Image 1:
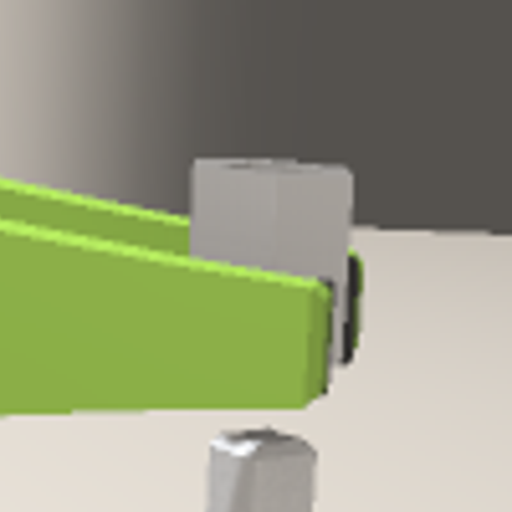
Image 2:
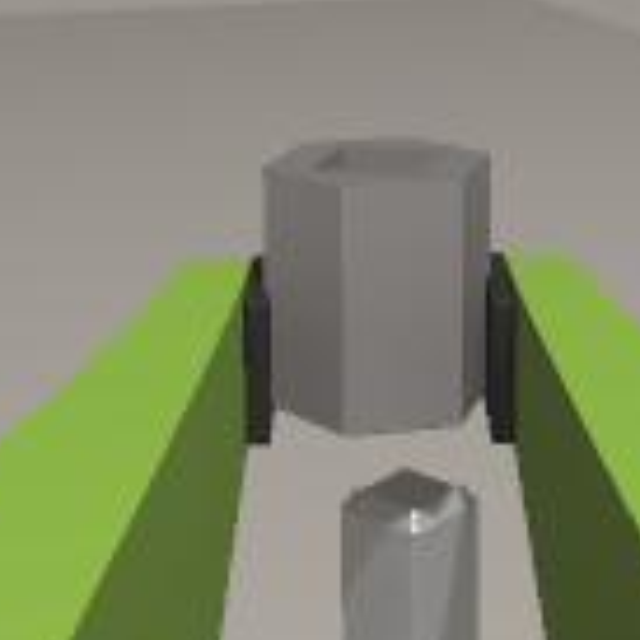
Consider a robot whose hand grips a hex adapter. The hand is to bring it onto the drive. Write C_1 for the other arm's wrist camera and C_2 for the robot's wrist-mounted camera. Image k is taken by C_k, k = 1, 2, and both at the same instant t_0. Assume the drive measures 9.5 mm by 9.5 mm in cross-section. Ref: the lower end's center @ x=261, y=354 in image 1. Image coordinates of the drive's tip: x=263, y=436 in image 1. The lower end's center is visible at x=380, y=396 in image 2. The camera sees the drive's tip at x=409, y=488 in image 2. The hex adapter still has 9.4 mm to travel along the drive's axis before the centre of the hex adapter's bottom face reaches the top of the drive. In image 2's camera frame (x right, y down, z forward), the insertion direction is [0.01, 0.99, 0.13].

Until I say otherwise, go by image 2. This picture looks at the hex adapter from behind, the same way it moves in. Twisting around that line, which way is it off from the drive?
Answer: Counterclockwise.
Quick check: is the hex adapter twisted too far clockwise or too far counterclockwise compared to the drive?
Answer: counterclockwise
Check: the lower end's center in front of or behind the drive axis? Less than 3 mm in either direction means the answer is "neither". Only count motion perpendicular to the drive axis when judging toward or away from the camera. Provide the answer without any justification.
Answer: neither
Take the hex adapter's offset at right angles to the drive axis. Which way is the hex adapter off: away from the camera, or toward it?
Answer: toward
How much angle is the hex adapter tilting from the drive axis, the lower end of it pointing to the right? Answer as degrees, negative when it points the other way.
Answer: 0.0
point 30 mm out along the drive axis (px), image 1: x=279, y=183
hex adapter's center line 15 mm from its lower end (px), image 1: x=268, y=228
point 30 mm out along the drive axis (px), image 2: x=407, y=172
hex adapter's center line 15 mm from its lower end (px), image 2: x=378, y=237
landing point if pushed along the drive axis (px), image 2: x=381, y=494
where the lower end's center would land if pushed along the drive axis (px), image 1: x=256, y=431
